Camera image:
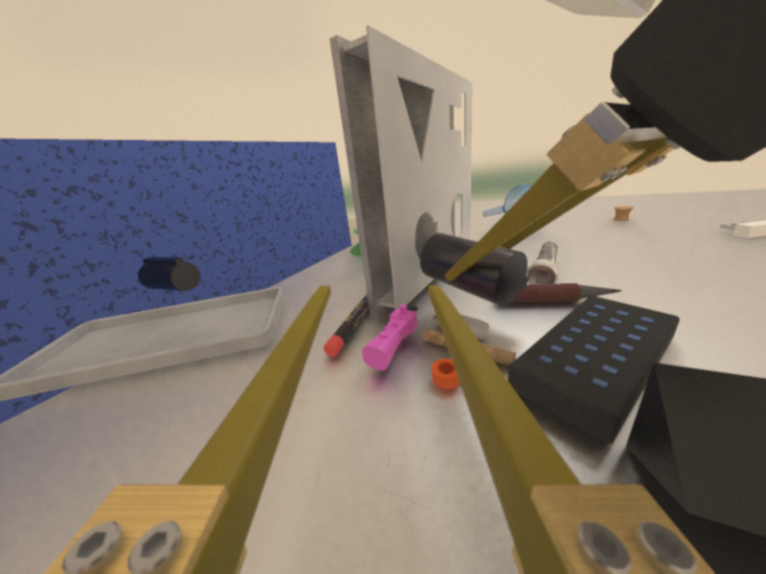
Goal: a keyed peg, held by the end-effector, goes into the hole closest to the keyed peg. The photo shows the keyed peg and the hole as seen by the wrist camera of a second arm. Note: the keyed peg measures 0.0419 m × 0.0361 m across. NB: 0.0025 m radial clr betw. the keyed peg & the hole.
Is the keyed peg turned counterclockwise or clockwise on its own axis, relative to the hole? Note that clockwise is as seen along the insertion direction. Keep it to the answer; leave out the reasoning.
Clockwise

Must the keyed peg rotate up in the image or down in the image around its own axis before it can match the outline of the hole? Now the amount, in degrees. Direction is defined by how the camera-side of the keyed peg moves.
Down, 25°

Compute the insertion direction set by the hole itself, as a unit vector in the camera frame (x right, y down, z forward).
[-0.83, -0.12, 0.54]

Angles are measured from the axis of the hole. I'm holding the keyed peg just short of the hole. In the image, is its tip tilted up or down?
Up

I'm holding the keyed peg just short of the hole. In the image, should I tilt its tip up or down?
Down

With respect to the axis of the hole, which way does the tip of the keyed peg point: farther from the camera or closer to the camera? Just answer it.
Farther

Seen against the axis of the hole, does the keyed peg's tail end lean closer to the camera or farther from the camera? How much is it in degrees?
Closer, 19°

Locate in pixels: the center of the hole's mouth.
(425, 236)

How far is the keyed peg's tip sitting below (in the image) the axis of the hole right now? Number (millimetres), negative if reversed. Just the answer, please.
15.0

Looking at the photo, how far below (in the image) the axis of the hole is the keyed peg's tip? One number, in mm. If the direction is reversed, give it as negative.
15.0

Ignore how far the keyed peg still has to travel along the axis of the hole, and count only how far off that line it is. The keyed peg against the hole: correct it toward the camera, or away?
away

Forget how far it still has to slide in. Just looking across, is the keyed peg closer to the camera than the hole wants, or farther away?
closer

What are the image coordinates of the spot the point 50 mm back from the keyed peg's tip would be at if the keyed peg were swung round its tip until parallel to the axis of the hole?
(503, 260)

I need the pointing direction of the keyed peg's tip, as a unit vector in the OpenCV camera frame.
[-0.59, -0.31, 0.74]

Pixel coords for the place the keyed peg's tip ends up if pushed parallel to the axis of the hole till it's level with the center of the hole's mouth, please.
(415, 253)

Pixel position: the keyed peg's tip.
(436, 255)
